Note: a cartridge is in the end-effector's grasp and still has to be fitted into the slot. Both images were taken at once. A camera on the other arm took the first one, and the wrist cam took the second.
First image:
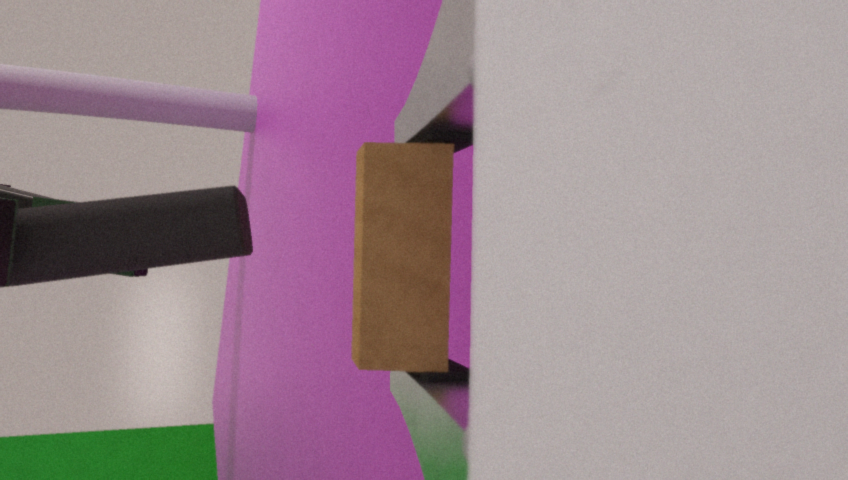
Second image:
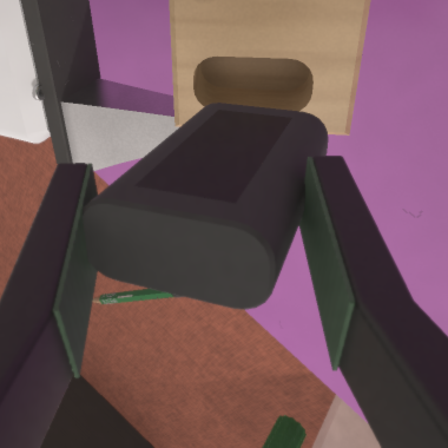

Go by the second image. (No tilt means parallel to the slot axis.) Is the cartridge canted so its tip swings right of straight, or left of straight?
Right
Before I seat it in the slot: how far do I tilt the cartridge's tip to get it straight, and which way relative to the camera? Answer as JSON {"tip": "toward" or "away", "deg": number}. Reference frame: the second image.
{"tip": "toward", "deg": 8}
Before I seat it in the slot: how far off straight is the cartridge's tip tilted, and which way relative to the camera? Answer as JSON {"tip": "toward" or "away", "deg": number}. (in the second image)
{"tip": "away", "deg": 8}
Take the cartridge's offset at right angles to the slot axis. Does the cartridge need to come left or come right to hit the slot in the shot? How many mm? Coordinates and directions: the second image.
Left, 2.8 mm
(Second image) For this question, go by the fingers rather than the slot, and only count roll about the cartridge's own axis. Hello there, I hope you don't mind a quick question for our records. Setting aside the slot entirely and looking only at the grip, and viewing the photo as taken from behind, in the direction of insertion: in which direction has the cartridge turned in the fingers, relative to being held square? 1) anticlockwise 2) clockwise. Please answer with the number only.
2
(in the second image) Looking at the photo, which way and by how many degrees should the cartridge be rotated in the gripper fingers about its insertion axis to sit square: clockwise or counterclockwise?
counterclockwise, 2°
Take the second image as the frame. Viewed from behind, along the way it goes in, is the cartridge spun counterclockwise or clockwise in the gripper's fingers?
clockwise
